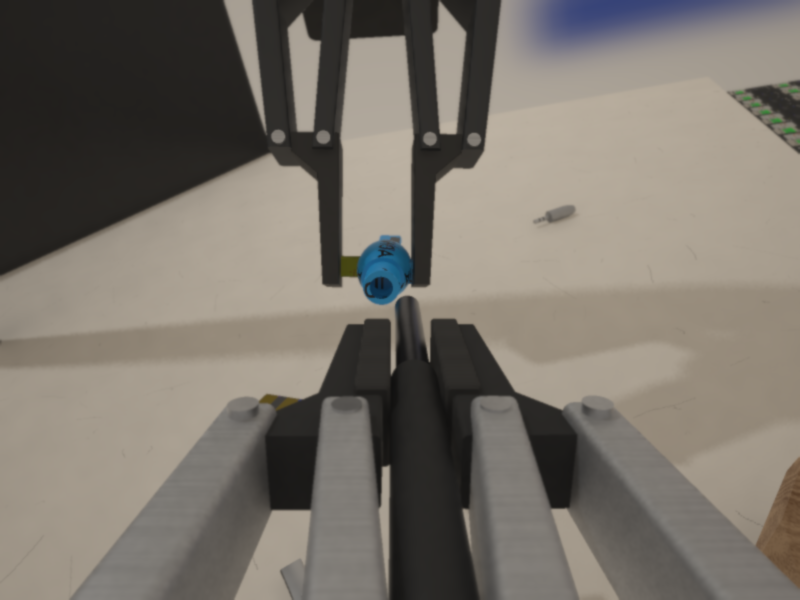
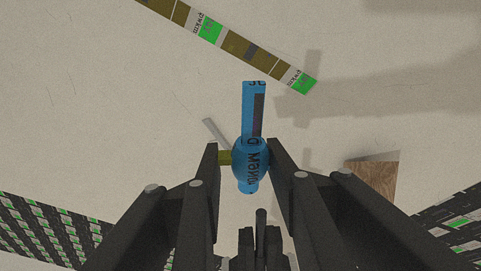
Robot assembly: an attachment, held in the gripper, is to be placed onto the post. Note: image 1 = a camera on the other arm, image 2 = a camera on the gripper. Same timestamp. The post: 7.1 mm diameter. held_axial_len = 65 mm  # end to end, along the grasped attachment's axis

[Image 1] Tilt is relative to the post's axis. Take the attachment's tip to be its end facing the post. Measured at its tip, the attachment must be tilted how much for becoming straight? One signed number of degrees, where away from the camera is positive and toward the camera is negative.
-4°

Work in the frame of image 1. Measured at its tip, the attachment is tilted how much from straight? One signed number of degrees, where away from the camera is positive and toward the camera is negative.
+4°

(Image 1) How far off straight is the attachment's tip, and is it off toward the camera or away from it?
4°, away from the camera

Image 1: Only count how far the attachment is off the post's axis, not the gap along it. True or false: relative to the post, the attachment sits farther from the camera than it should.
True

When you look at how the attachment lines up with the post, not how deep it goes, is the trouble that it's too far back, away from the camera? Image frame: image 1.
Yes

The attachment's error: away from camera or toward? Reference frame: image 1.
Away from the camera.

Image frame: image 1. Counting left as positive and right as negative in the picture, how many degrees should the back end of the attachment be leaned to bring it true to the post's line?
3°

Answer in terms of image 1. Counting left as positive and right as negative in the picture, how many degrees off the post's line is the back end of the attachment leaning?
-3°

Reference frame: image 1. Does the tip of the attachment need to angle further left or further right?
Further right

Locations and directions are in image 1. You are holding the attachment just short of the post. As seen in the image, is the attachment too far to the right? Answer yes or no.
No

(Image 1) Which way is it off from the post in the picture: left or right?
Left

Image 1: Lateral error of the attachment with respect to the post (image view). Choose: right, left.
Left
